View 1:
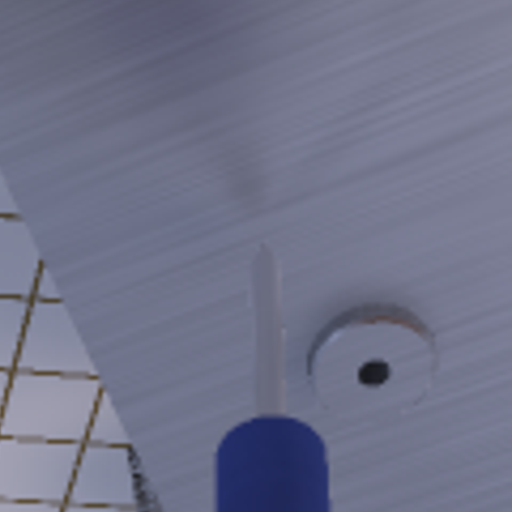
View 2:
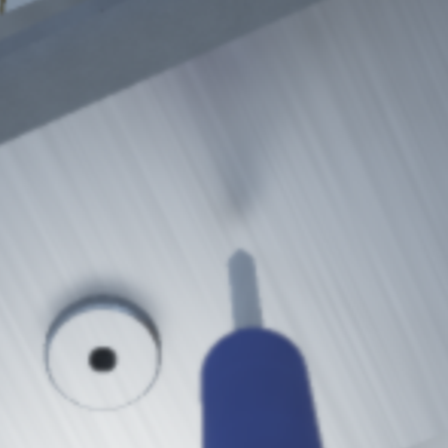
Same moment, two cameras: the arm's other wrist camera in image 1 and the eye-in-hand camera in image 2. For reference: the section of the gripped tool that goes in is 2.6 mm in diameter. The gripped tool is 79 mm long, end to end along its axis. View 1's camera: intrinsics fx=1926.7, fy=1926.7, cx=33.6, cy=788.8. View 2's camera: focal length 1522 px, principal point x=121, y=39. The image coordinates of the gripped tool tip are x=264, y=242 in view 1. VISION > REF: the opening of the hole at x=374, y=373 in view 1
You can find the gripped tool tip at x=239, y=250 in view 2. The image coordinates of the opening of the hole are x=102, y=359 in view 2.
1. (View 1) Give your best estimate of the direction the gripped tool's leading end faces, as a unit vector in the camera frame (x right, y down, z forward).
[0.06, -0.75, 0.66]
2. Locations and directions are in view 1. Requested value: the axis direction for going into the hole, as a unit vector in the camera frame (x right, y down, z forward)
[-0.02, -0.73, 0.68]
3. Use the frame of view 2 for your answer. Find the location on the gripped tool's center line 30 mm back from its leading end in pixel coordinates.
x=254, y=383
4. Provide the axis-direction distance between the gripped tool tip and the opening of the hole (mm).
0.2 mm
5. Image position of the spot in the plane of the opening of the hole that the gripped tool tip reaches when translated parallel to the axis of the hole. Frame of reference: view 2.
x=239, y=249
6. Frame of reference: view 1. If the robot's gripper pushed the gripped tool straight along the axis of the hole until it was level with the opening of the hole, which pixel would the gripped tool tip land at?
x=264, y=241
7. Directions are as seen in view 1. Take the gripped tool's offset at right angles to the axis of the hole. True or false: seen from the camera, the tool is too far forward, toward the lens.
True
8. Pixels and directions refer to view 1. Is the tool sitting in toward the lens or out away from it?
in
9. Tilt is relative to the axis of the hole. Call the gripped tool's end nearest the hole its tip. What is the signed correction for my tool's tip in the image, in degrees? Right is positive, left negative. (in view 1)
-5°
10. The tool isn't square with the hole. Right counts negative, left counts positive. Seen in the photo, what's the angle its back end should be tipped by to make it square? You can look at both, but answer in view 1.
-5°
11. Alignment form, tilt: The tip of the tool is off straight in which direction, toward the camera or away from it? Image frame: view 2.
The tip is off straight by 5° away from the camera.
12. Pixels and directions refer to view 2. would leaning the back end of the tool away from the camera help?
yes
